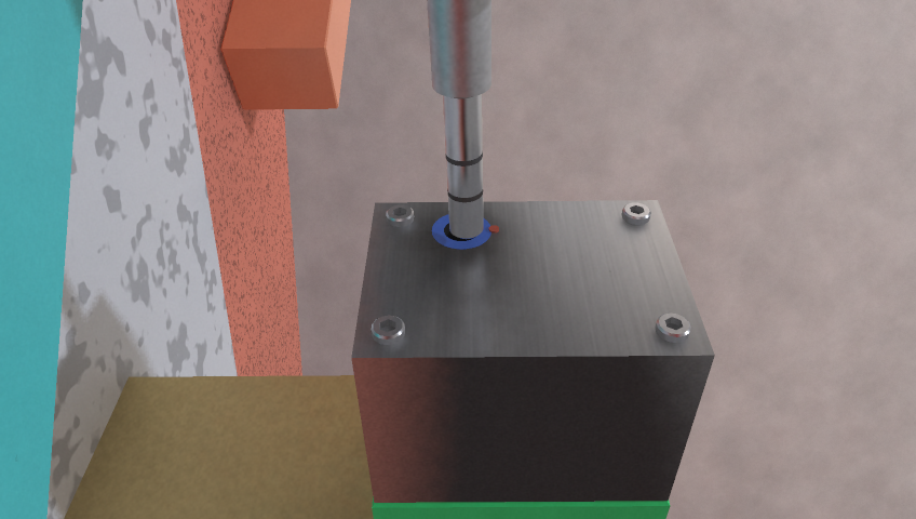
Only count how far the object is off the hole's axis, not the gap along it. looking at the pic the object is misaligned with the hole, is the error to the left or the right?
to the right

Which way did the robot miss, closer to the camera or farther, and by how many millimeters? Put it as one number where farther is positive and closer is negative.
-3.9 mm

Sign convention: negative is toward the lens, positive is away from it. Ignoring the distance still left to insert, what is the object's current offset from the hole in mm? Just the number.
-3.9
